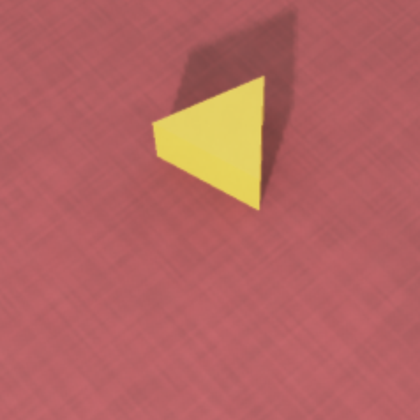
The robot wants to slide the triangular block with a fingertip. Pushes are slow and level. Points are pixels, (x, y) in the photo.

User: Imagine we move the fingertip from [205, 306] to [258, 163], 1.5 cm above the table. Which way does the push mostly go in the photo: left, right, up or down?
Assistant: up

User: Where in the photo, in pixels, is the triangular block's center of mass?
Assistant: [226, 142]

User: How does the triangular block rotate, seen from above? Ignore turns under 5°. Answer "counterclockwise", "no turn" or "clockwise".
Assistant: counterclockwise
